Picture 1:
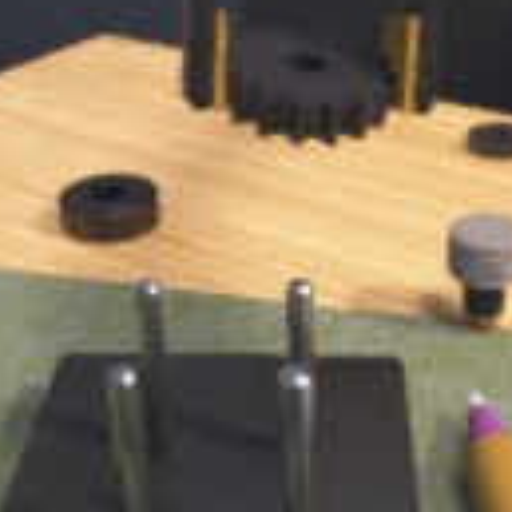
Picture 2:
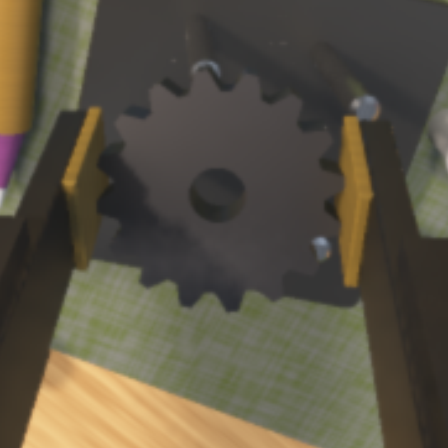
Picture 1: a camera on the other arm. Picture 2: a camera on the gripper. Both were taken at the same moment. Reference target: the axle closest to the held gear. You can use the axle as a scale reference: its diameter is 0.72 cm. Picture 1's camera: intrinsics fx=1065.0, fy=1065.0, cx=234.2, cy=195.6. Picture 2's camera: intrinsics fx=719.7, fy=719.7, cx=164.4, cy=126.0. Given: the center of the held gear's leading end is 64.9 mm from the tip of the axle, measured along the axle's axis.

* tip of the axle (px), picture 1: (296, 371)
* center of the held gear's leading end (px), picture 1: (300, 99)
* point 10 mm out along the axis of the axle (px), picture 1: (295, 333)
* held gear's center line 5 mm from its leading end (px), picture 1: (304, 76)
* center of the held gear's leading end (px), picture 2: (220, 180)
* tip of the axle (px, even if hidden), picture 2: (205, 77)
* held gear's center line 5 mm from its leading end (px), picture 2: (218, 189)
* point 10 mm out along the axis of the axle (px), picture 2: (207, 90)
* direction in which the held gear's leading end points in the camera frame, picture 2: [0.12, -0.19, 0.97]
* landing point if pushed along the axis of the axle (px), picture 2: (201, 59)
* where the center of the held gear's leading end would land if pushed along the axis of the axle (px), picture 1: (304, 382)

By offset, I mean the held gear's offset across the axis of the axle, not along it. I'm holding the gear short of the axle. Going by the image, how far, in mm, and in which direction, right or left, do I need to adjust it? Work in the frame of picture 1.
2 mm, left

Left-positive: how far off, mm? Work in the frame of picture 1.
-2 mm

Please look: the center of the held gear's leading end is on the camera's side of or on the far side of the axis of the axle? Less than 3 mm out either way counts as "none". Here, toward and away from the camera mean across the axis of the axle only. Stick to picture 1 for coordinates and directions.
camera's side

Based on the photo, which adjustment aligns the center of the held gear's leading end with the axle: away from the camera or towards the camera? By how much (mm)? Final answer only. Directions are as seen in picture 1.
away, 4 mm

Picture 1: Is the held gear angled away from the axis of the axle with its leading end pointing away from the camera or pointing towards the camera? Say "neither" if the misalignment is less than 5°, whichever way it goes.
away

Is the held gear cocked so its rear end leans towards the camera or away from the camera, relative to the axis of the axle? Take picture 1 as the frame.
towards

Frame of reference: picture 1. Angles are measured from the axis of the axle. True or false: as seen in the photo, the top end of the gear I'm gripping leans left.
False

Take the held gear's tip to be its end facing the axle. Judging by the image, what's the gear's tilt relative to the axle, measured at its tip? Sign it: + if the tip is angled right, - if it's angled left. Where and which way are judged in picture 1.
-8°
